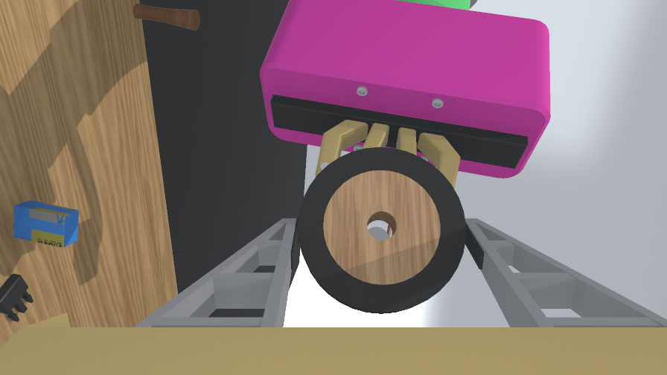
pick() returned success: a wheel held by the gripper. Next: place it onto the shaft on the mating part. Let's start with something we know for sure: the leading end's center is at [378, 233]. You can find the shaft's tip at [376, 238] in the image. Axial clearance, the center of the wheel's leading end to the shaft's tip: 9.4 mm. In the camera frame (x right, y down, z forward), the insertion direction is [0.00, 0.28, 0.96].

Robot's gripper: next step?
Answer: It's lined up and straight, so slide it straight on.
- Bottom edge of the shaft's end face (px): [376, 251]
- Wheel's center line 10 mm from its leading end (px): [381, 227]
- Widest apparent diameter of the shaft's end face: 25 px
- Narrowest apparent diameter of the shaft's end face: 24 px
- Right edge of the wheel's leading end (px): [457, 233]
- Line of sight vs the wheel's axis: 12.4°
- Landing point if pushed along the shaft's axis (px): [376, 238]
